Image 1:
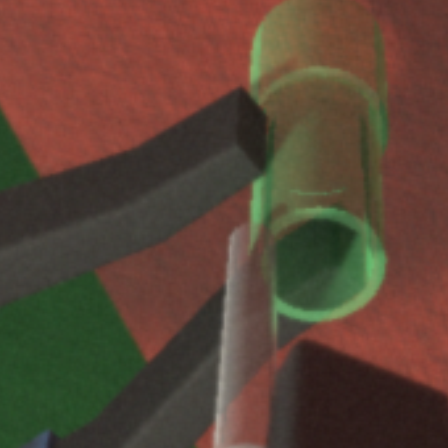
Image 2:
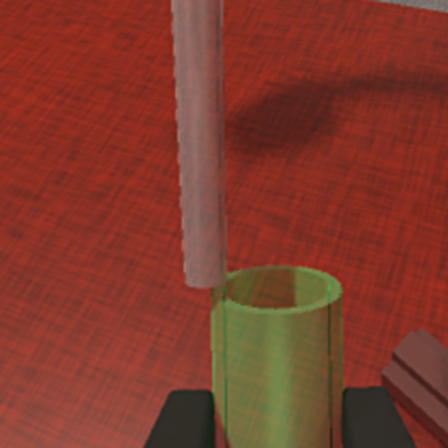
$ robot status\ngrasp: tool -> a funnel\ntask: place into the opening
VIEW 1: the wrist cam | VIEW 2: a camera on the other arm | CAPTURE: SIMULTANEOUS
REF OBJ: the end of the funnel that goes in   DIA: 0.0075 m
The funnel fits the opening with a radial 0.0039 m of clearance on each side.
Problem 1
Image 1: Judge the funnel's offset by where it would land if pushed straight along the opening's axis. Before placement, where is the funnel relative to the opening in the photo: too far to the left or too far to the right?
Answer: It's too far to the left.
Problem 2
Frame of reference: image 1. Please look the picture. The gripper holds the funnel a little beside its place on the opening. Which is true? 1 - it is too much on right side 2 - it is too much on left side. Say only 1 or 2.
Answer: 2
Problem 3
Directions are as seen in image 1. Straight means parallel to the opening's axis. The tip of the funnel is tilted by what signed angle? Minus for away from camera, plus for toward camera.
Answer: -2°
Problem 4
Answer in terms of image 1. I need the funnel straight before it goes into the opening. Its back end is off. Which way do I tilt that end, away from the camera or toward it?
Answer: Away from the camera.
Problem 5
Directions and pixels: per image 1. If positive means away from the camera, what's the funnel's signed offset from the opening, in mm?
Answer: -5.5 mm
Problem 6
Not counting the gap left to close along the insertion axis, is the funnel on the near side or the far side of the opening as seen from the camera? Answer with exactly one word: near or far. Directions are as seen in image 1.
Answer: near
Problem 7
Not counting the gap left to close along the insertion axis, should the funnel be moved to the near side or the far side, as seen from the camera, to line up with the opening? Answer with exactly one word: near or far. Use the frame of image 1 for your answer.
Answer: far
